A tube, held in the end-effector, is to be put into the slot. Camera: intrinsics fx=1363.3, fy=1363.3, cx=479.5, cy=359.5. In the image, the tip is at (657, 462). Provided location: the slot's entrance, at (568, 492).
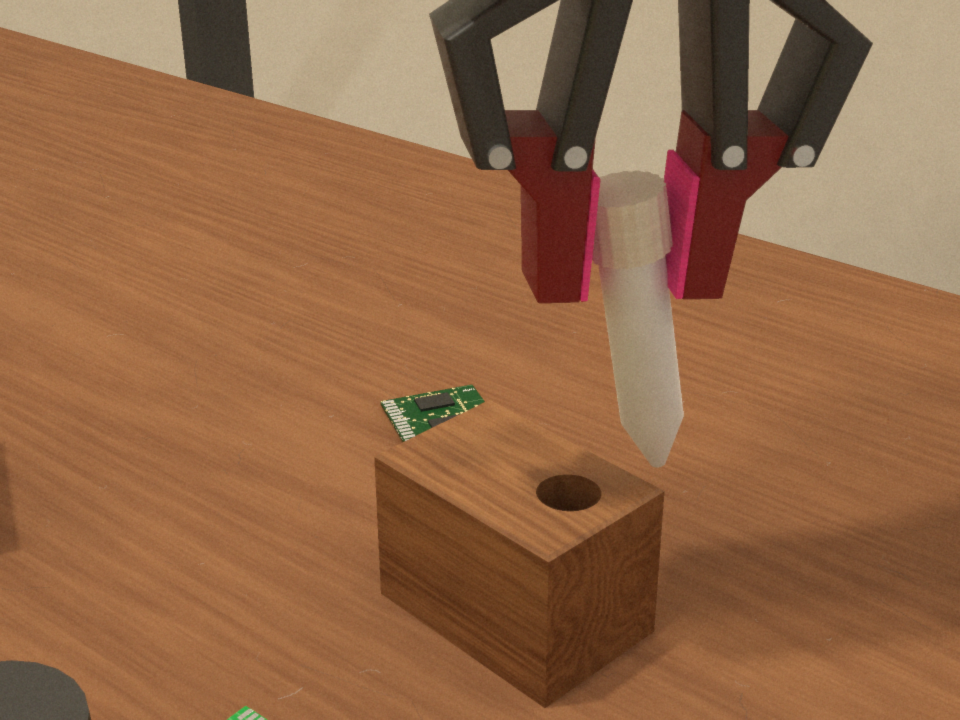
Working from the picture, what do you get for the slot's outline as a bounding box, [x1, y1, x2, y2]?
[536, 474, 601, 511]
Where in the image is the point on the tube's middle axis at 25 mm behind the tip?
(646, 372)
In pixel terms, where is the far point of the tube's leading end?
(657, 458)
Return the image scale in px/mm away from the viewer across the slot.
2.4
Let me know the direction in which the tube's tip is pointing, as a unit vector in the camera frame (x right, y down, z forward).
[0.17, 0.85, 0.50]
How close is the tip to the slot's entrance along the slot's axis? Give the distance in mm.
3 mm
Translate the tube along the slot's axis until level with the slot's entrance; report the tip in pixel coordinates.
(657, 473)
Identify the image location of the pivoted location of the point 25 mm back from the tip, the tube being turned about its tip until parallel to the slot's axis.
(664, 369)
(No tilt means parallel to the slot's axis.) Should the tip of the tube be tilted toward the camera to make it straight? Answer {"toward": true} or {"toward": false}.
{"toward": true}
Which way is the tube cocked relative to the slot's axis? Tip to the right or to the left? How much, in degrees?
Right, 9 degrees
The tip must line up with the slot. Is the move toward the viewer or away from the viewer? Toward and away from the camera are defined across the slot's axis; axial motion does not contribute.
Toward
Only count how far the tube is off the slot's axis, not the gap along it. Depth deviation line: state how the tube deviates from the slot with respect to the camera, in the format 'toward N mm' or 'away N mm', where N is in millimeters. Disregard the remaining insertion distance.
away 10 mm
